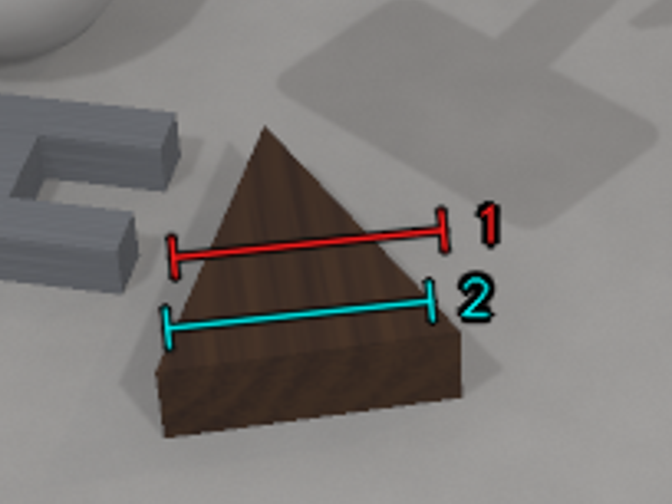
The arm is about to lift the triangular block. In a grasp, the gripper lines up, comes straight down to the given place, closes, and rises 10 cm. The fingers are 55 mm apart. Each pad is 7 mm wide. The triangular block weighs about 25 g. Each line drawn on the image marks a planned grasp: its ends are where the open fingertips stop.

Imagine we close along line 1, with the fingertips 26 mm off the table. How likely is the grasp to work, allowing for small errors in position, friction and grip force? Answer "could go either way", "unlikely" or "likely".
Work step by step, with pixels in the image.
Open fingertips: (173, 257) and (443, 230)
Way in: clear.
Between the pads: nothing. They close 7 mm short of it.
Answer: unlikely
